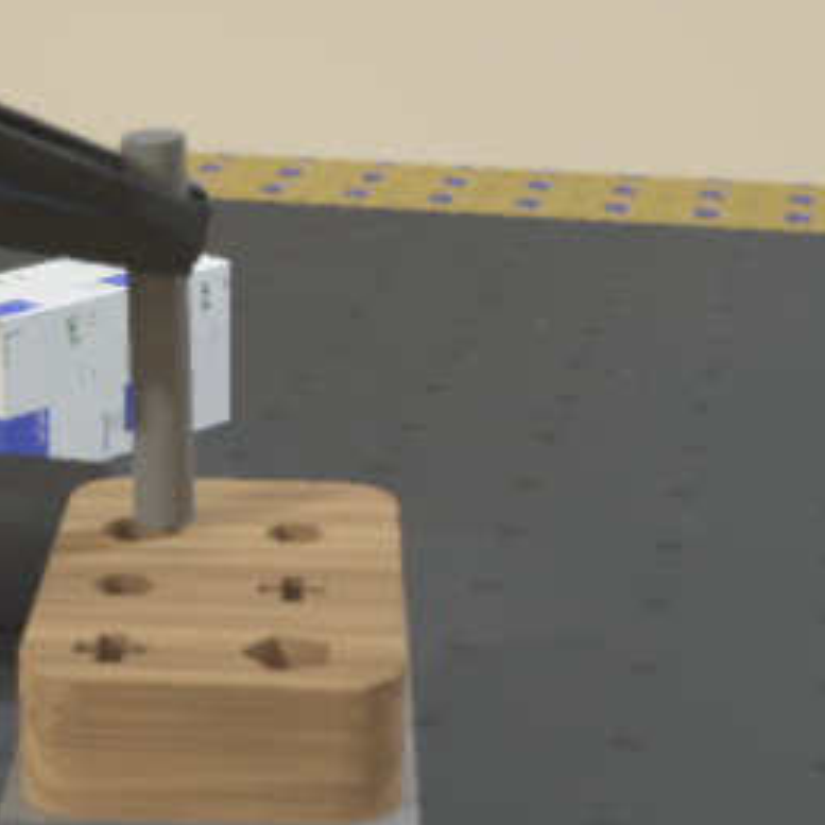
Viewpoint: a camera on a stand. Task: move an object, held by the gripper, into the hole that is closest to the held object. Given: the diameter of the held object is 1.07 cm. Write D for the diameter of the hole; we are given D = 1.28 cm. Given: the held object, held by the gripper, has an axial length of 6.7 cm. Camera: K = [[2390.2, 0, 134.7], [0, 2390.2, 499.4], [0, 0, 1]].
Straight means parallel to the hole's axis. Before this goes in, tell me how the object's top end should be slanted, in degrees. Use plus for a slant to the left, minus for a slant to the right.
-1.6°

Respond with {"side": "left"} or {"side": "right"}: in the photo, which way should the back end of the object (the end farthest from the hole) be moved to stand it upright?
{"side": "right"}

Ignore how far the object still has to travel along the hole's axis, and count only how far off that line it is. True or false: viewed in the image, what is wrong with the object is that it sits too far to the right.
True

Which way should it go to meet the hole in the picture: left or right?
Left

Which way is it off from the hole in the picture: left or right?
Right
